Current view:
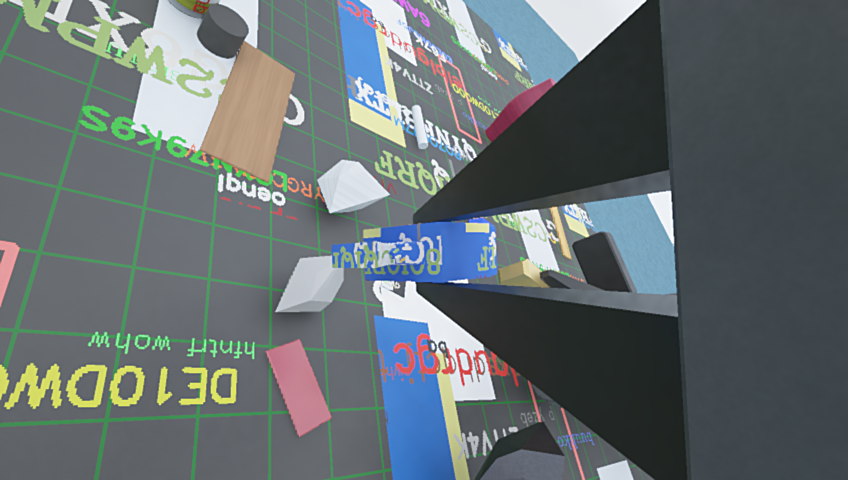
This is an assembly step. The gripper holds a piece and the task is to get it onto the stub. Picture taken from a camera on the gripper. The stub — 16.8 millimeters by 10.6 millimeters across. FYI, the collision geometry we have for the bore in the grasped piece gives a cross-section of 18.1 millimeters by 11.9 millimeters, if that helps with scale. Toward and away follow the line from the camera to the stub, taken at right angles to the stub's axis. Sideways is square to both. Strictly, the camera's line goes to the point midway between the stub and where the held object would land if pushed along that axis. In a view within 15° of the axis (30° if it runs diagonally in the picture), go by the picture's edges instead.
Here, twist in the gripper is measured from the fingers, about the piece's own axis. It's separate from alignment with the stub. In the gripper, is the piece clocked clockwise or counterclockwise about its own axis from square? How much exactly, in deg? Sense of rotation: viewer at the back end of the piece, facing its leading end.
0 degrees

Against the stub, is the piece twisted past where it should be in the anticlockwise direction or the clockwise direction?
clockwise

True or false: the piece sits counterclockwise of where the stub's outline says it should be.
False.

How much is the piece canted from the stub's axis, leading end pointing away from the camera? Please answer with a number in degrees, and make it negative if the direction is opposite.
14

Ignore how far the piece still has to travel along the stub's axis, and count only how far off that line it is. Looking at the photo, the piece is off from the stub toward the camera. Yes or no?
No

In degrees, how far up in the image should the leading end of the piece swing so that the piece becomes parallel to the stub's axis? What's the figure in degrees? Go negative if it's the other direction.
-22
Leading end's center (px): [470, 250]
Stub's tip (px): [511, 271]
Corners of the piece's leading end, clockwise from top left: [445, 229], [495, 224], [497, 275], [447, 274]
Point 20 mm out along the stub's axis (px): [490, 254]
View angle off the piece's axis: 37 degrees
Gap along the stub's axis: 0.0281 m
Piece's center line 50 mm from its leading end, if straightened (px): [397, 194]
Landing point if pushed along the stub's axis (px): [501, 274]
